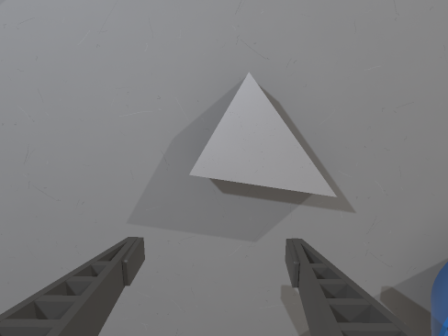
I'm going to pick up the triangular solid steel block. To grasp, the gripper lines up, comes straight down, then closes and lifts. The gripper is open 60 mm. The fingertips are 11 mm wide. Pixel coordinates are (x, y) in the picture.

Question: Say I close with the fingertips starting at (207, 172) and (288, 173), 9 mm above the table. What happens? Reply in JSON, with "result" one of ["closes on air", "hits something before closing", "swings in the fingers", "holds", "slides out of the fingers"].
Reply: {"result": "hits something before closing"}
